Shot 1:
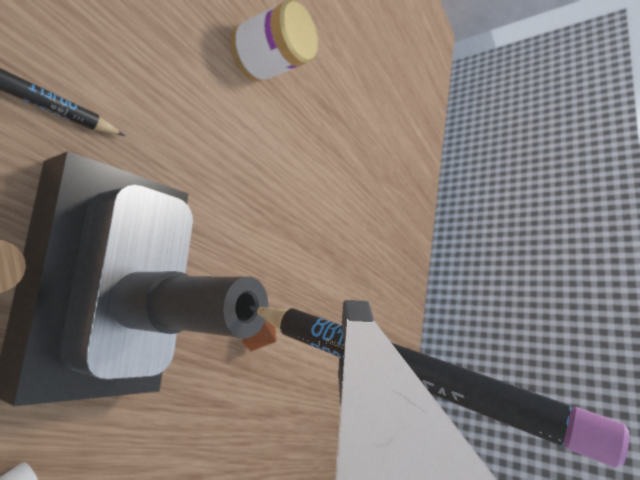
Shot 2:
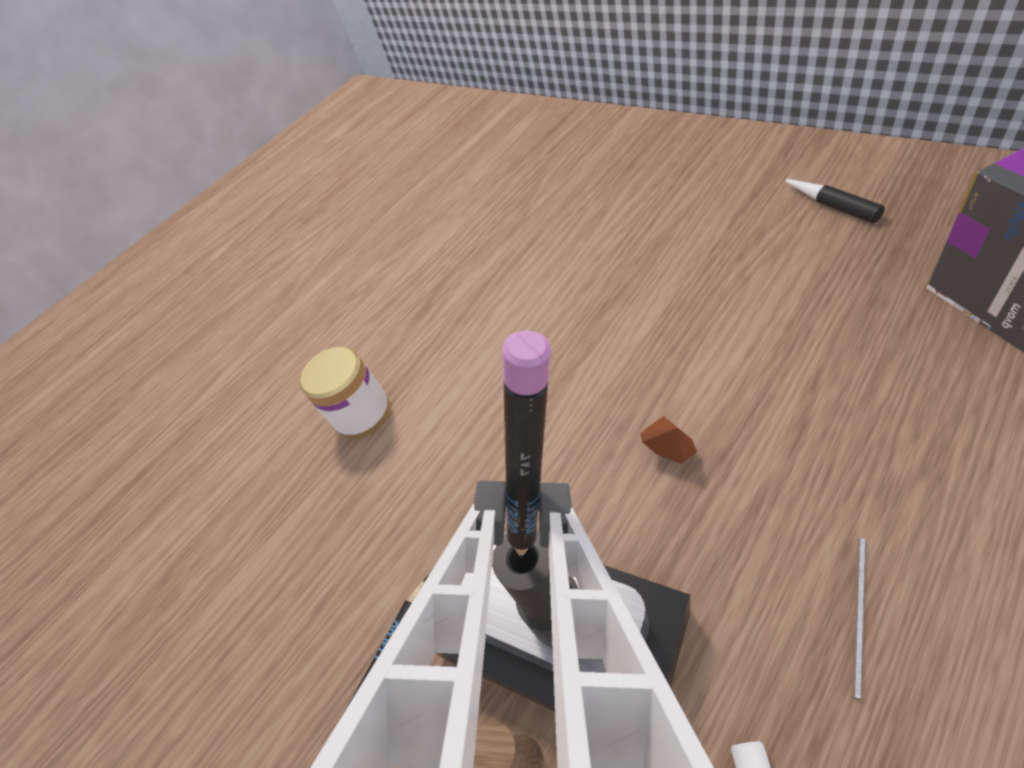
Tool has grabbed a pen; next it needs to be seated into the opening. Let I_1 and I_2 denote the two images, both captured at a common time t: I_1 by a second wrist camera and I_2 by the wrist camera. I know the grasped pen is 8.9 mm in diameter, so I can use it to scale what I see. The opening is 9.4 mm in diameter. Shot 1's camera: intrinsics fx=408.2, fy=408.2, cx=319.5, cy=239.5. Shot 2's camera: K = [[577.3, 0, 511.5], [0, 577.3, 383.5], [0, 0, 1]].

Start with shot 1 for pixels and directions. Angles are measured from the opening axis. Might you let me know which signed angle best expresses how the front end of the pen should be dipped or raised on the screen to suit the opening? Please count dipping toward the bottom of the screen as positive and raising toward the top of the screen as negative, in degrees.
+13°
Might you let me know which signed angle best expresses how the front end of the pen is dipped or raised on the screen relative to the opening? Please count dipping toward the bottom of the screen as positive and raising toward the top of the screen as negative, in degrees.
-13°
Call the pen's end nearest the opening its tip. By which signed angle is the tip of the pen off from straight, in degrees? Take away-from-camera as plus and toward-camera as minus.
-5°
